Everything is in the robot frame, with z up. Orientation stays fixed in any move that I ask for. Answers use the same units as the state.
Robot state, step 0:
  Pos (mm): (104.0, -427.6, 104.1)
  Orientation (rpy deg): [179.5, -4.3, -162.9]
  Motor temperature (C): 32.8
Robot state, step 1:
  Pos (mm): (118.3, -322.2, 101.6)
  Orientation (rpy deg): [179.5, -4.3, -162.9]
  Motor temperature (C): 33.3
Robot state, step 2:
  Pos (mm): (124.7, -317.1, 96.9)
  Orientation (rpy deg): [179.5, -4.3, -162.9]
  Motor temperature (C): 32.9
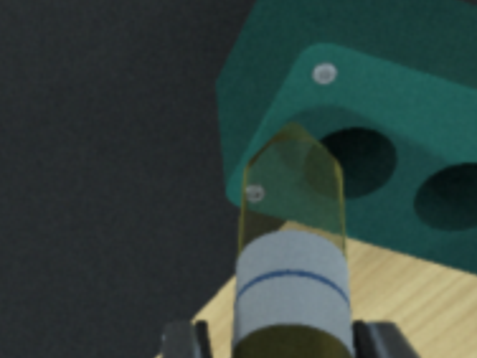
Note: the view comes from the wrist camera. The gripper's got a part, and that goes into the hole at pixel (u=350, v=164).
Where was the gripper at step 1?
(118.3, -322.2, 101.6)
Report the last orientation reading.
[179.5, -4.3, -162.9]
